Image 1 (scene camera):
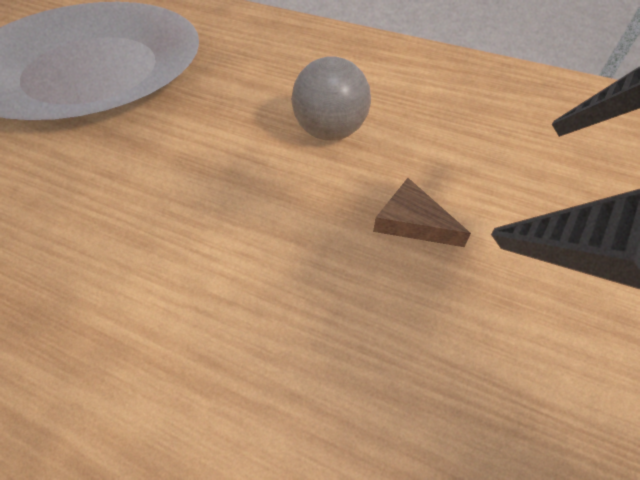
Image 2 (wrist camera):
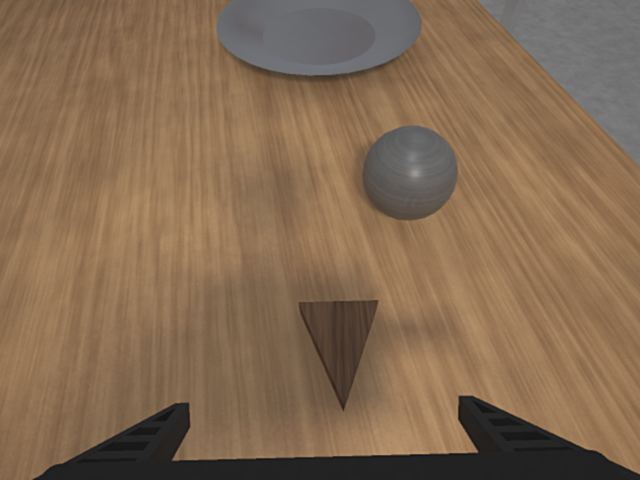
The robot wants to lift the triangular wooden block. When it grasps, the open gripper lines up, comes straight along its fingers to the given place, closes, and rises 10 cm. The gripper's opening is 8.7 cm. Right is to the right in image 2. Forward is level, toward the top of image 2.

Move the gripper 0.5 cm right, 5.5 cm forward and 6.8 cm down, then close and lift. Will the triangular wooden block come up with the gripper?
Yes.

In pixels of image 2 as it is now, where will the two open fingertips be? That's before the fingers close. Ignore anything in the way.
(254, 331) and (411, 327)

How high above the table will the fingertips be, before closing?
0.9 cm

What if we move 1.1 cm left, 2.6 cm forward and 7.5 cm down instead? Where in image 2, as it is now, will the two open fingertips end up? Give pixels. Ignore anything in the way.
(220, 388) and (385, 384)

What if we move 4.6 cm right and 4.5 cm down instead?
(331, 435) and (539, 430)

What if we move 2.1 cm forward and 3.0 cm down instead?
(220, 375) and (427, 369)

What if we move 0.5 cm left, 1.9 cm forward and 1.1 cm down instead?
(196, 366) and (426, 360)

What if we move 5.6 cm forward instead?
(217, 265) and (429, 260)

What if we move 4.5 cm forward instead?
(212, 291) and (434, 285)

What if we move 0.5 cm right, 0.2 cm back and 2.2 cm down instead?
(218, 433) and (454, 427)
